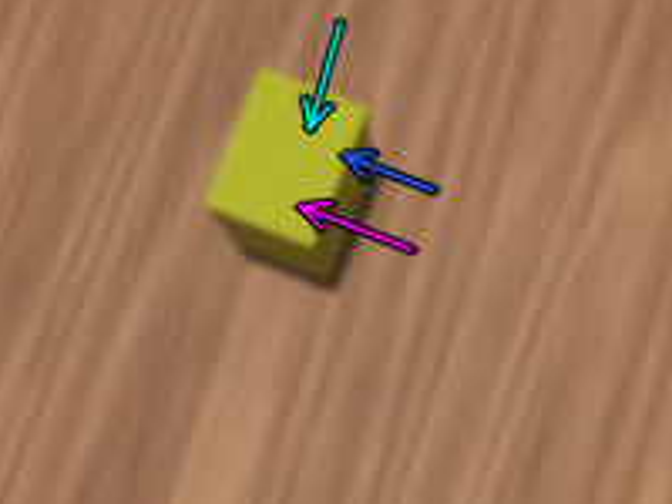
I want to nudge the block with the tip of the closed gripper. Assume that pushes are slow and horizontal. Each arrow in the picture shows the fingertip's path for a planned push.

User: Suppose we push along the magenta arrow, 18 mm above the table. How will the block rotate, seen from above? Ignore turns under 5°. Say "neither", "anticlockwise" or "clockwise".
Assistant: clockwise

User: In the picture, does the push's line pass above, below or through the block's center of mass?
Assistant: Below it

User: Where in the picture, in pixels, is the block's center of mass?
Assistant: [296, 182]

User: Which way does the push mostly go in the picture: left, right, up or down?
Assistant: left
